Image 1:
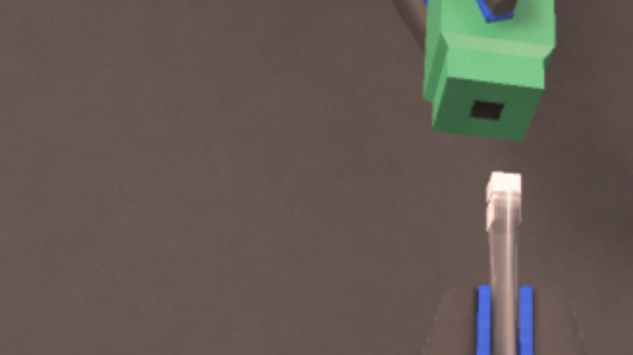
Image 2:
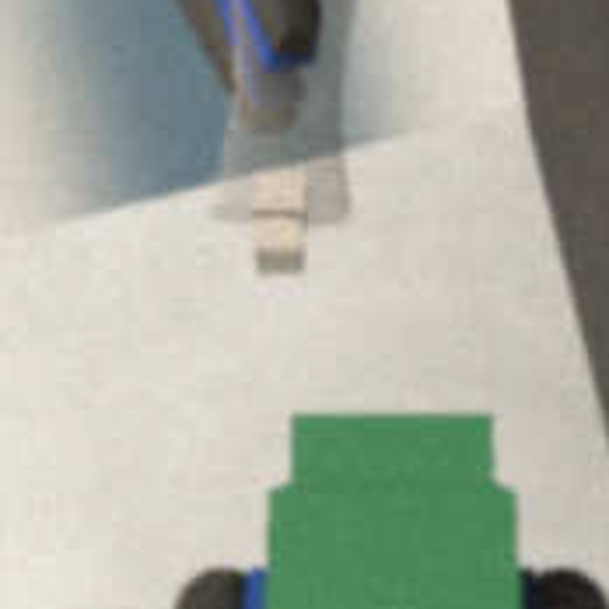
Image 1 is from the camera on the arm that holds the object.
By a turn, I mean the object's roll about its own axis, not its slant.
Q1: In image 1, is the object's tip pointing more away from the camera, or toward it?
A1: away

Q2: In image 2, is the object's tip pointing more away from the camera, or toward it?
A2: toward
